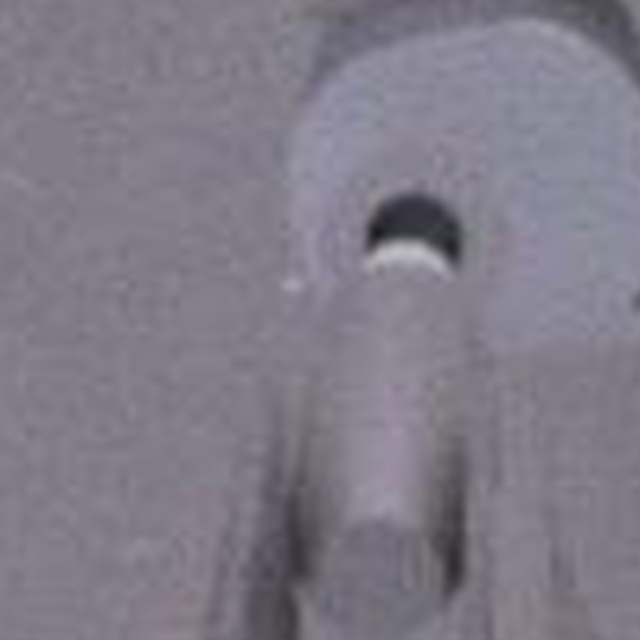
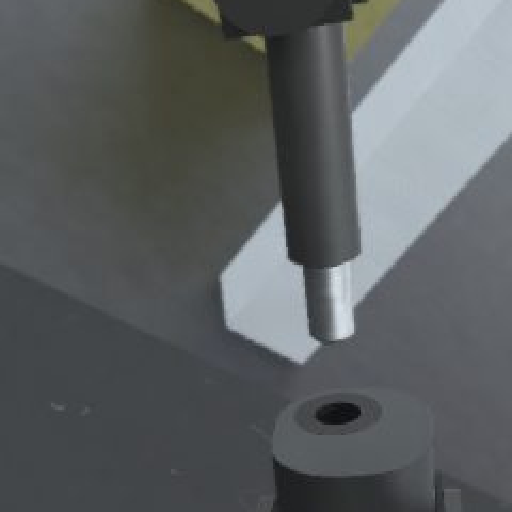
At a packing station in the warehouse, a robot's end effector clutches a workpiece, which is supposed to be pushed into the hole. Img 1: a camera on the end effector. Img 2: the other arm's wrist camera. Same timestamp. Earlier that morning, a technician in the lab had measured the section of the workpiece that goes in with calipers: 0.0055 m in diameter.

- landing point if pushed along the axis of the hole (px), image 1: [411, 240]
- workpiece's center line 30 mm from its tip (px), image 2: [309, 90]
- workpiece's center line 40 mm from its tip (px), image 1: [384, 518]
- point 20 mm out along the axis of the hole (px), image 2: [324, 265]
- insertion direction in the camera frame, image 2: [0.07, 0.87, 0.49]
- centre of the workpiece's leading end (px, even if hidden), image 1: [405, 286]
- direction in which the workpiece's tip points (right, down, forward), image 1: [0.03, -0.25, 0.97]

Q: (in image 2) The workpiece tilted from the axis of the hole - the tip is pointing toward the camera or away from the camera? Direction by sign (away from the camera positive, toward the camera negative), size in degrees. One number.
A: 0
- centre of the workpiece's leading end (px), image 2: [332, 337]
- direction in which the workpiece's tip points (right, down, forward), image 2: [0.08, 0.87, 0.49]
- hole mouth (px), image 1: [414, 241]
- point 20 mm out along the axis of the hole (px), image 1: [403, 334]
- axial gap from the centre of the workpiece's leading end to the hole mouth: 10.5 mm
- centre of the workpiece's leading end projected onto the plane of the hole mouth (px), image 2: [338, 413]
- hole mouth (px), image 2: [337, 413]

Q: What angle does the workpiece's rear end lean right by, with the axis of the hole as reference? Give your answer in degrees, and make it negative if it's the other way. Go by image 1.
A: 0
